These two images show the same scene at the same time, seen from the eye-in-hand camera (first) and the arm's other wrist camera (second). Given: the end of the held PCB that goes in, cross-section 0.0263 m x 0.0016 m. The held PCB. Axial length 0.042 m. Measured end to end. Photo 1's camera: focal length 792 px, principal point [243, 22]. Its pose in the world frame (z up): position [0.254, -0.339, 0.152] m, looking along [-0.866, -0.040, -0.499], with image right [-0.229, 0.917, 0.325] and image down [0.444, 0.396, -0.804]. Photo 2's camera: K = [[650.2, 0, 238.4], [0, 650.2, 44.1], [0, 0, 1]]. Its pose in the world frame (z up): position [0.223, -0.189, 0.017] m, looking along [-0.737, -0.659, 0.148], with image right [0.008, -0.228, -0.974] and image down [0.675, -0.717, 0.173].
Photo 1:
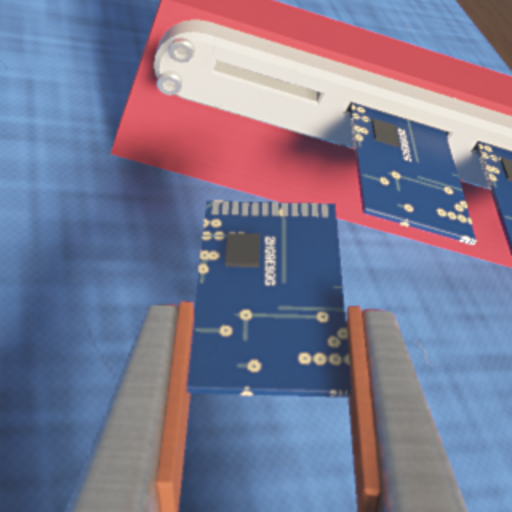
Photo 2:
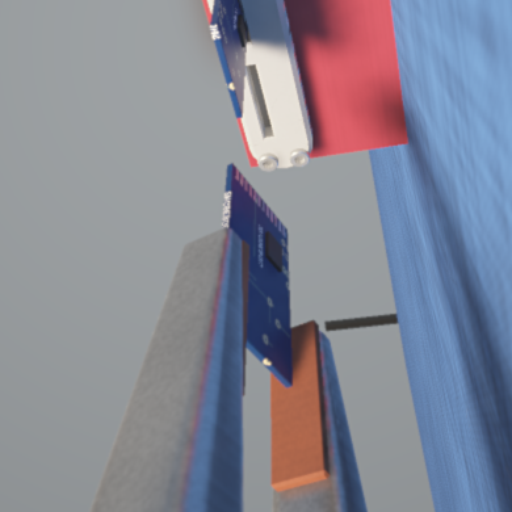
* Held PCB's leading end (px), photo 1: [270, 204]
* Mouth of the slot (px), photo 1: [267, 83]
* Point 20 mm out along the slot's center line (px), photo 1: [266, 134]
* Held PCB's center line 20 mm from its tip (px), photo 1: [270, 281]
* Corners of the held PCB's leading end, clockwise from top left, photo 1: [206, 199], [335, 202], [335, 208], [206, 205]
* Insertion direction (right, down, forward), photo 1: [0.04, -0.52, 0.86]
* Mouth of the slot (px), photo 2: [260, 103]
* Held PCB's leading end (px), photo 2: [258, 198]
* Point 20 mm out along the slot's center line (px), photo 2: [259, 145]
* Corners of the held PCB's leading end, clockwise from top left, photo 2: [227, 164], [232, 162], [287, 229], [282, 231]
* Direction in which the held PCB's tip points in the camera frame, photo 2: [0.04, -0.52, 0.86]
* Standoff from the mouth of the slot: 42 mm
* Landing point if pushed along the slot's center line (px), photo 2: [260, 99]
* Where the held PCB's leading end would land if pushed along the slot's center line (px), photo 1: [272, 85]

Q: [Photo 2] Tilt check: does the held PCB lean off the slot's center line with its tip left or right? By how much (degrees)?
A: 0°

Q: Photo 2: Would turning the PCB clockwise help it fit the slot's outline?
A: Yes.

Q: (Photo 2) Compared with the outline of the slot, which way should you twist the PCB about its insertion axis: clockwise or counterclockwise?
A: Twist it clockwise.

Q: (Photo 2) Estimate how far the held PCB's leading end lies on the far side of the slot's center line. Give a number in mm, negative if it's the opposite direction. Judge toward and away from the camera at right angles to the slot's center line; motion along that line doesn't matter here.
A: -1

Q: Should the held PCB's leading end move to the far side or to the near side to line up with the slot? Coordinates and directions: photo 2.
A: Far side
